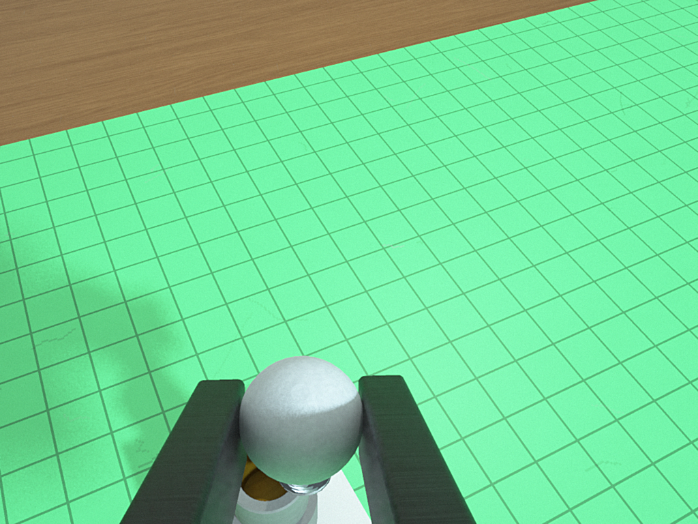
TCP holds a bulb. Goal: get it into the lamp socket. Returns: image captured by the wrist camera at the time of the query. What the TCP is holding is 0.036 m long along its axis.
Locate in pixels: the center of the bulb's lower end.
(304, 468)
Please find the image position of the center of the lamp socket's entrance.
(267, 472)
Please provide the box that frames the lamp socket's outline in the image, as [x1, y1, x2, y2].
[237, 445, 296, 501]
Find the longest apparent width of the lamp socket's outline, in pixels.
60 px
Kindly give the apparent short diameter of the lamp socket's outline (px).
55 px
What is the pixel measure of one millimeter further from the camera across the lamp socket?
4.4
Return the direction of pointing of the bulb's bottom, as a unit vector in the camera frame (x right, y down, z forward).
[-0.03, 0.59, 0.81]
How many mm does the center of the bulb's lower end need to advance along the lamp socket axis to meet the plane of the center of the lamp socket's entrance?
8 mm
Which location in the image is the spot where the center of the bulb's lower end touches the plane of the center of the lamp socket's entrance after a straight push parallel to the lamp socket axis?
(304, 483)
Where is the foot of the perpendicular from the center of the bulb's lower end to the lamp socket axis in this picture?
(265, 456)
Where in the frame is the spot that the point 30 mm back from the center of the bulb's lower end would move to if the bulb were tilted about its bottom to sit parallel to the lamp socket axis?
(301, 393)
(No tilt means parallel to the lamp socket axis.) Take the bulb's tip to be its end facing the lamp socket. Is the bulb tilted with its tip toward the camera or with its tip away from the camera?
It's tilted 5° with its tip away from the camera.
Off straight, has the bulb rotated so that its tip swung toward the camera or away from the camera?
Away from the camera
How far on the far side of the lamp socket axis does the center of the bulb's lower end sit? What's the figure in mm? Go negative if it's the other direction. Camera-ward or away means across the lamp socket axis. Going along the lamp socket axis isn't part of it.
-4
